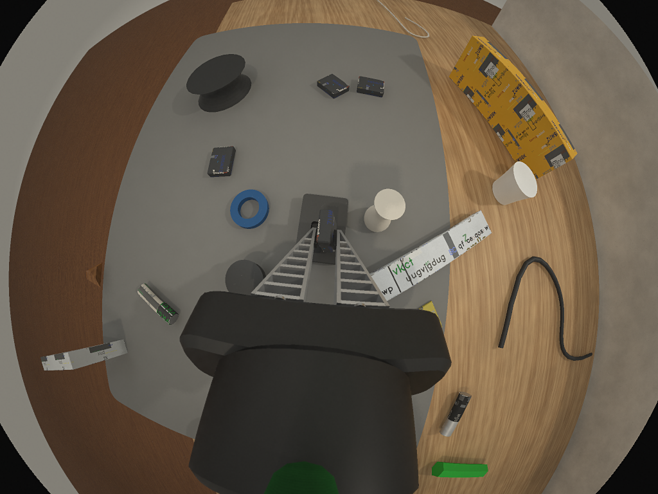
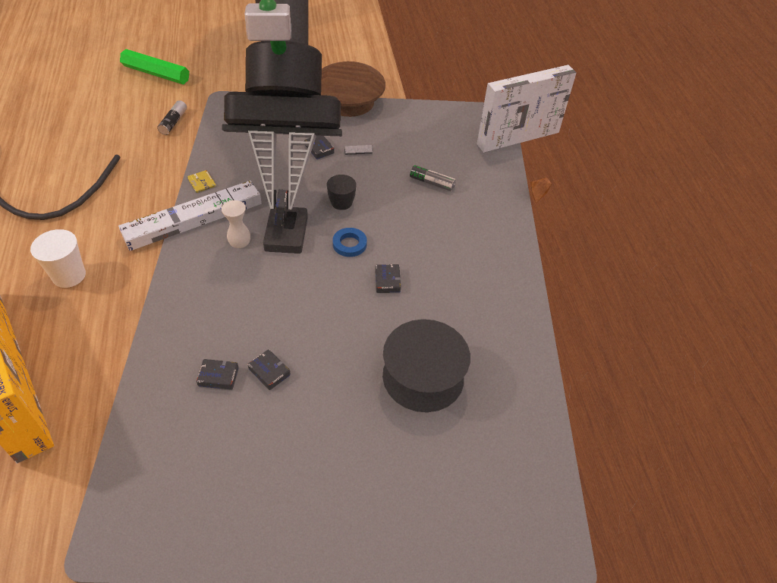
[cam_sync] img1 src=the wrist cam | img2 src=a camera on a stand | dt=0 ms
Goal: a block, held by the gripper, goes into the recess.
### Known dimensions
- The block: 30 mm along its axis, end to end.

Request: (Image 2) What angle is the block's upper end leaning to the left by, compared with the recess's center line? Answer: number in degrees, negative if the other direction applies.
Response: -9
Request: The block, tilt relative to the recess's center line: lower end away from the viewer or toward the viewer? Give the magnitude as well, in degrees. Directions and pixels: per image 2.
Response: 7° away
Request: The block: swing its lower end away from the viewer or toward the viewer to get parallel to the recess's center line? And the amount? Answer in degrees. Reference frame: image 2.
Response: 7° toward
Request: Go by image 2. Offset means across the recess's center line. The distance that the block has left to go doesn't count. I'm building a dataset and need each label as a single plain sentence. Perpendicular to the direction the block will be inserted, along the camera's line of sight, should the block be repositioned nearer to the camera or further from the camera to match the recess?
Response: It should be repositioned nearer to the camera.
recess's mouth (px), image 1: (316, 237)
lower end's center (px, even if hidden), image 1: (330, 238)
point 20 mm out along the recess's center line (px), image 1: (315, 231)
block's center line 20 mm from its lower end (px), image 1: (326, 230)
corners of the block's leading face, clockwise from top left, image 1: (327, 224), (335, 225), (333, 251), (324, 251)
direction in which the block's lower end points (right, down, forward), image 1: [0.15, 0.25, 0.95]
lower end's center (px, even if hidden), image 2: (279, 217)
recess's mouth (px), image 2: (290, 220)
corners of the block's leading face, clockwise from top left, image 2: (277, 208), (283, 209), (281, 226), (274, 224)
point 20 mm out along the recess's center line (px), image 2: (288, 206)
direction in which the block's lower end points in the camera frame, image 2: [-0.21, 0.54, 0.81]
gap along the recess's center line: 3 mm
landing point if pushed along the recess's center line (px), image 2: (279, 219)
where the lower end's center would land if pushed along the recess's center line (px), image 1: (330, 238)
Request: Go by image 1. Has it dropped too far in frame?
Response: Yes
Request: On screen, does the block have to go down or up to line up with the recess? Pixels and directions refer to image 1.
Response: Up
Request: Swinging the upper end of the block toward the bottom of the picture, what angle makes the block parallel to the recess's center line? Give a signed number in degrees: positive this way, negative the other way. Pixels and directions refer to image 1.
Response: 6
